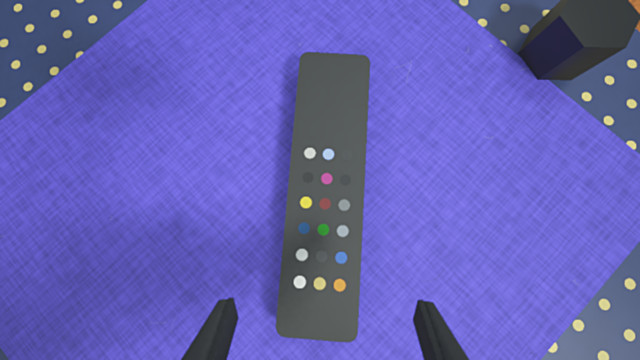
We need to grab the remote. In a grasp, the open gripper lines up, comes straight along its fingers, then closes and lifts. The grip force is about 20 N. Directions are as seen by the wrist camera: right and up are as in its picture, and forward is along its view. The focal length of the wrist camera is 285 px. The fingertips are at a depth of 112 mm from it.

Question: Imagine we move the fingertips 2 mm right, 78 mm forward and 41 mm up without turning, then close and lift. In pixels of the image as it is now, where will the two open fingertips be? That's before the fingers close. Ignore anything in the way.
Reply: [274, 194] and [378, 194]

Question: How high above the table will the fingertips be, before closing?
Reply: 9 mm

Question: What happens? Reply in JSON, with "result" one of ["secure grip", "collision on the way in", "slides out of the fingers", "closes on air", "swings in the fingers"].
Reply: {"result": "secure grip"}
